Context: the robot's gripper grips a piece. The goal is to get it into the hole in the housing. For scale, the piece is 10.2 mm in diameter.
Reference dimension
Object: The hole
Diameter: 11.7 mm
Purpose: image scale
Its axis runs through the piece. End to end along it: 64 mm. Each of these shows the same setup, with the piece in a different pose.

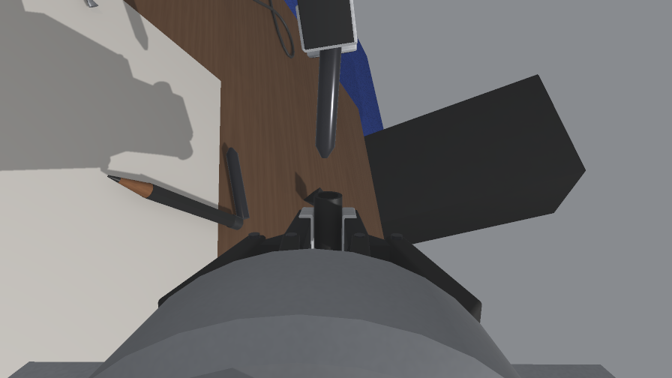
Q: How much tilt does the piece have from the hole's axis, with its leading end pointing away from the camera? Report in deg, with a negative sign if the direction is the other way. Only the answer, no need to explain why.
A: 1
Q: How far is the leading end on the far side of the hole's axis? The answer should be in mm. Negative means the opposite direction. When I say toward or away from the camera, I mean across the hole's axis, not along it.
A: -1
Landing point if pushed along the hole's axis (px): [324, 195]

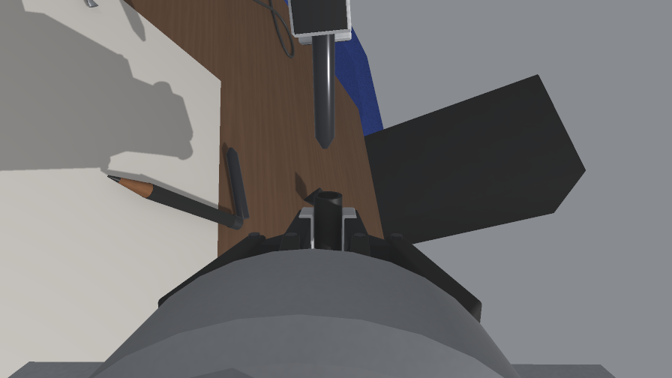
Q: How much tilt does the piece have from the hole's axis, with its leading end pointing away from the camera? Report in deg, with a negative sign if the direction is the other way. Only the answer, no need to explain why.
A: 10
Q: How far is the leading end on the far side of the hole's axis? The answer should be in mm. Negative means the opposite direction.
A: 0
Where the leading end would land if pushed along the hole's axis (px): [325, 195]

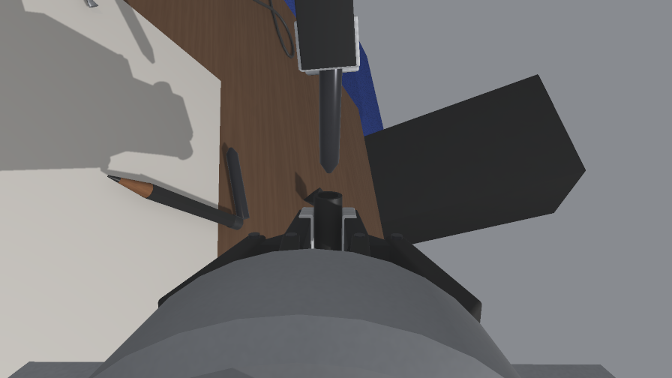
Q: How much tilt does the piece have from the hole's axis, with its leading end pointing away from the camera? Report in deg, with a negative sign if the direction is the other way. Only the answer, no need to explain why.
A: 18
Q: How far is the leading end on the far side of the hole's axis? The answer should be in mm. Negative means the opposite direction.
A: 0
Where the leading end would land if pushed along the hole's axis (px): [329, 195]

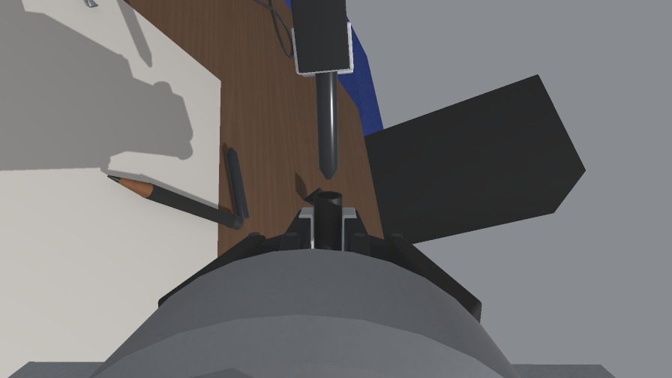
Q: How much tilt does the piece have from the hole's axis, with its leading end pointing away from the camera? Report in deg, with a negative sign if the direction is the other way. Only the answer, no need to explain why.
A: 5
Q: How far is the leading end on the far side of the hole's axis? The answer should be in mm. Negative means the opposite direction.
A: -4
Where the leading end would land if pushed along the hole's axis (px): [328, 197]

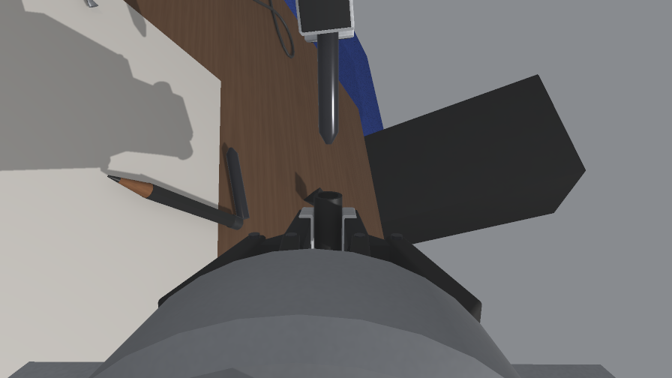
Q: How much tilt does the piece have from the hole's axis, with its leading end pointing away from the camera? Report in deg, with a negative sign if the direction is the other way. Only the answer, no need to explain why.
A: 0
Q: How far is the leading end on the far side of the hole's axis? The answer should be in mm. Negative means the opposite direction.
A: 0
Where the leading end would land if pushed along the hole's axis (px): [328, 195]
